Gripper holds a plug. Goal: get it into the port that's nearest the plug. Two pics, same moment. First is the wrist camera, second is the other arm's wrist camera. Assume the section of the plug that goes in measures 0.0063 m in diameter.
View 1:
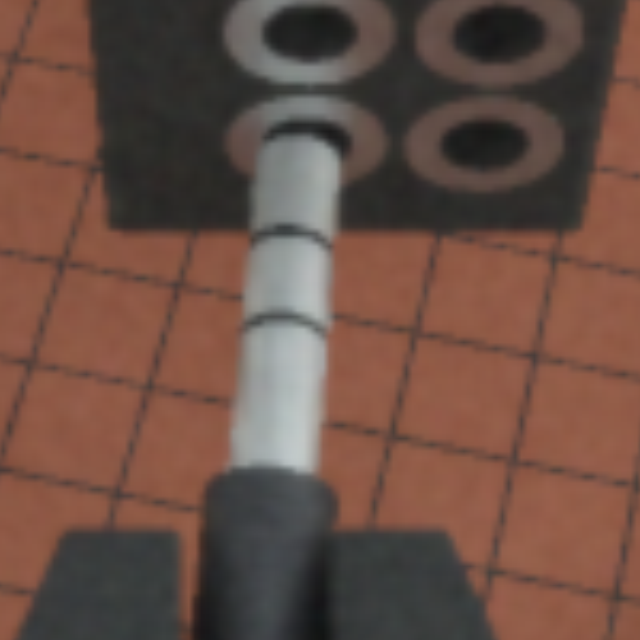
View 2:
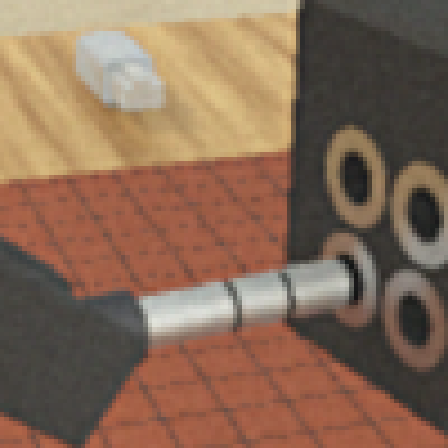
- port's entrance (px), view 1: (306, 143)
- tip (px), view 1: (298, 151)
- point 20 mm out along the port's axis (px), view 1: (309, 368)
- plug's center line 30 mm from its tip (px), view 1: (271, 497)
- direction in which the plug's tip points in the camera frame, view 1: [0.07, -0.89, 0.46]
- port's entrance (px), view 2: (348, 279)
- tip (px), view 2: (343, 281)
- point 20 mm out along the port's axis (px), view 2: (215, 313)
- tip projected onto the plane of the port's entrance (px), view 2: (345, 281)
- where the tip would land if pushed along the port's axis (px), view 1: (298, 147)
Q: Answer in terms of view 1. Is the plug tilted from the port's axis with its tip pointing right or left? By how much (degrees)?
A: right, 4°
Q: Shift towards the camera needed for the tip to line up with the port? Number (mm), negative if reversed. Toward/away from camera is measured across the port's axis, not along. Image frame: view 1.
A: 0
